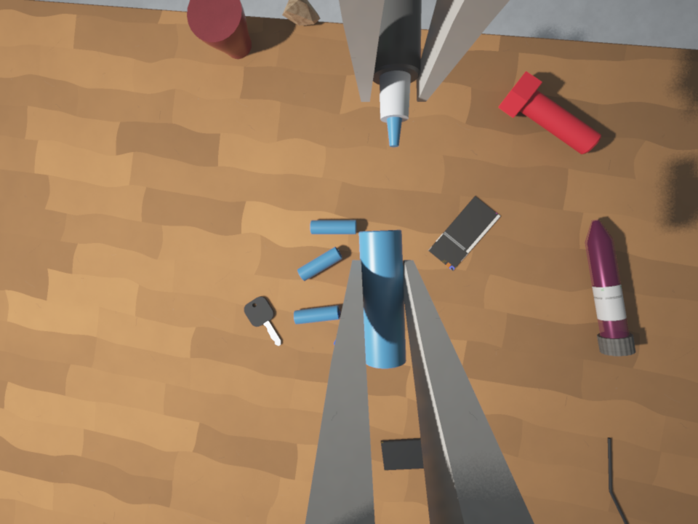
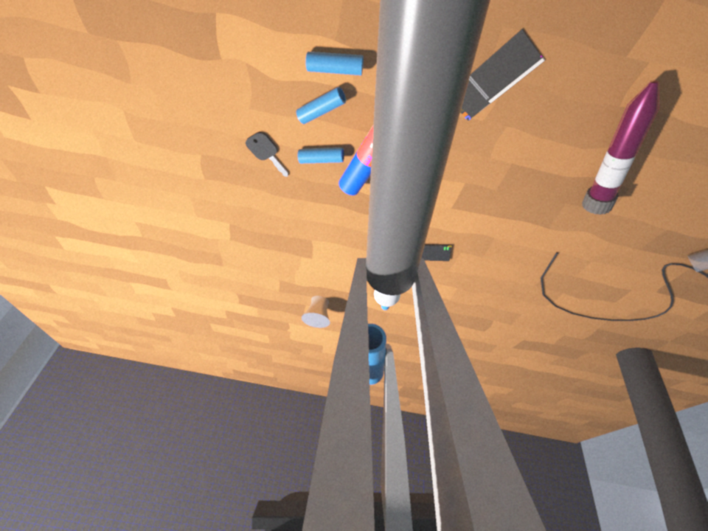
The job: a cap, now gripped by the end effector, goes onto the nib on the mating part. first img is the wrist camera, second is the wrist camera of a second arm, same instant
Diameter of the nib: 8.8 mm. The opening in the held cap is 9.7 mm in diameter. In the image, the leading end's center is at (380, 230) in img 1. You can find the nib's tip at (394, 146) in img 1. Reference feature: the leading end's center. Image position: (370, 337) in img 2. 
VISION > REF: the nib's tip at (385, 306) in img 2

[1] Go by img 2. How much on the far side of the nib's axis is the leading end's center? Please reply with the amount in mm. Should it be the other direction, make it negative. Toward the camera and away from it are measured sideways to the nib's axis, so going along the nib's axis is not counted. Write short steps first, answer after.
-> Img 2: leading end at (370, 337), nib at (385, 306)
Img 1: leading end at (380, 230), nib at (394, 146)
Let g be the gap along the axis, d the offset away from img 2's camera, and s the offset to the right in img 2
s ≈ -3.8 mm
In img 2 it looks 12.6 mm out along the axis: 0.48 g - 0.88 d - 0.03 s = 12.6
In img 1 it looks 23.3 mm out along the axis: 0.98 g + 0.22 d = 23.3
Solving: g = 24.0 mm, d = -1.1 mm
So: -1.1
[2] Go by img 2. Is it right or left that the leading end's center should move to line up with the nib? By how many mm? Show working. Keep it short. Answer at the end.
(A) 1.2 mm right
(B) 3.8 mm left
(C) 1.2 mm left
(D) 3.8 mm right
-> Leading end at (370, 337), nib at (385, 306)
Gap along the axis ≈ 24.1 mm
Pushed straight on, it lands at (373, 308)
Its miss has a component of 11.8 px left
Scale that way ≈ 3.07 px/mm
Offset = 11.8 / 3.07 = 3.8 mm
So: D
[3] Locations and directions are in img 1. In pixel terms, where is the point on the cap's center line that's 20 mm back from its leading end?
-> (382, 298)
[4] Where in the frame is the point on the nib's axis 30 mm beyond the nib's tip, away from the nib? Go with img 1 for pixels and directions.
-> (393, 250)
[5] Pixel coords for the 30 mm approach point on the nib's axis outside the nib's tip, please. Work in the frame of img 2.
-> (379, 342)
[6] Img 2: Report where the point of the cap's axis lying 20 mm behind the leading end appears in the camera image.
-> (370, 356)
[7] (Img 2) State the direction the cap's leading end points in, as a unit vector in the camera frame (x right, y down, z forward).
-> [-0.04, -0.57, -0.82]
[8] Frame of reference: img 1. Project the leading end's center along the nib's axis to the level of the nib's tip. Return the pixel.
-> (380, 145)
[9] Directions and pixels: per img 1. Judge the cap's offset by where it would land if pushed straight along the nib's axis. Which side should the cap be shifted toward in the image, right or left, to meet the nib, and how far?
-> Right, 3.9 mm
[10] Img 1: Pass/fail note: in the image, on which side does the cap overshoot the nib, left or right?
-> Left
